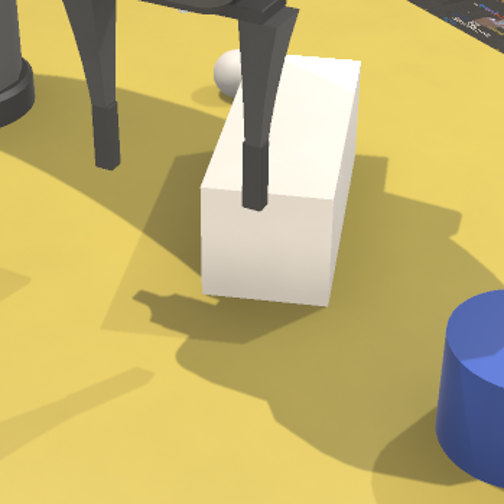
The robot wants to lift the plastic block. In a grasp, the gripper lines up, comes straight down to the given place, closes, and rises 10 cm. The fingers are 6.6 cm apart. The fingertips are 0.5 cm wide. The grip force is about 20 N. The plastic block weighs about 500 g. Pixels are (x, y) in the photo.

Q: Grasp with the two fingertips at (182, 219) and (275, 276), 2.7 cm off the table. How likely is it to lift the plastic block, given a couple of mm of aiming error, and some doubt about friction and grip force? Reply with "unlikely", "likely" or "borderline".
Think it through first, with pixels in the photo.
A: Way in: clear.
The fingers overlap it by 3.5 cm from their tips.
They meet a corner or a slope.
That's too steep for friction to hold.
Answer: unlikely
